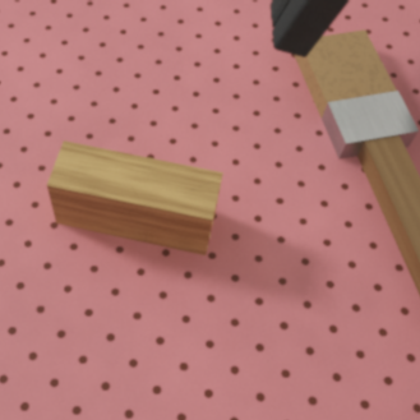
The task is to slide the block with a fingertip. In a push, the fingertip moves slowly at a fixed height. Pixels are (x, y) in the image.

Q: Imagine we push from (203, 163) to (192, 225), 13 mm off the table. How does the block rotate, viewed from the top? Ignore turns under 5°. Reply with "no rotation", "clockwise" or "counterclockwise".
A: clockwise
